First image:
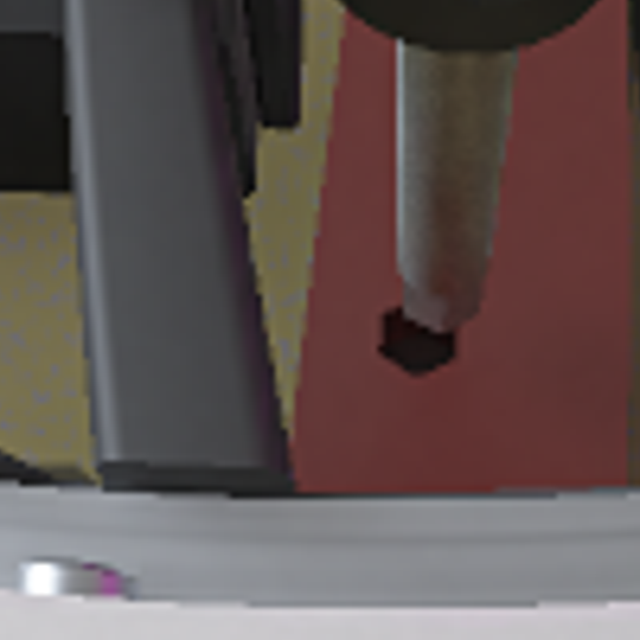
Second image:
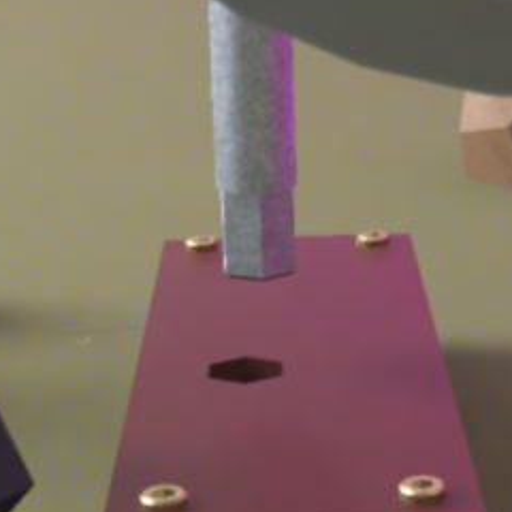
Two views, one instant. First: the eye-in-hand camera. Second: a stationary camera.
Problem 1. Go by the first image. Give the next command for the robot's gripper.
Roll the held object 5 degrees clockwise, as seen from its tail end. Move the held object 2.0 mm left. Then guide it straight in.
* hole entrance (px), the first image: (419, 336)
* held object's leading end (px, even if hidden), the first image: (440, 296)
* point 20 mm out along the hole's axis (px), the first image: (422, 260)
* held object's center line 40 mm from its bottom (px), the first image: (455, 94)
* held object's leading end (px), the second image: (259, 271)
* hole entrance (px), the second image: (245, 369)
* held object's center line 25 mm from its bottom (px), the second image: (251, 48)
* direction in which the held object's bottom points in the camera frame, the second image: [0.02, 0.96, 0.28]
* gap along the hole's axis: 11.5 mm
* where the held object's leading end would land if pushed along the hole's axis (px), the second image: (263, 369)
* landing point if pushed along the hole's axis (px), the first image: (437, 337)
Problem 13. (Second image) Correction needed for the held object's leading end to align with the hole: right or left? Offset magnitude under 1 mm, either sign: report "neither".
left
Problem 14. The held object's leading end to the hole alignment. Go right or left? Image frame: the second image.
left
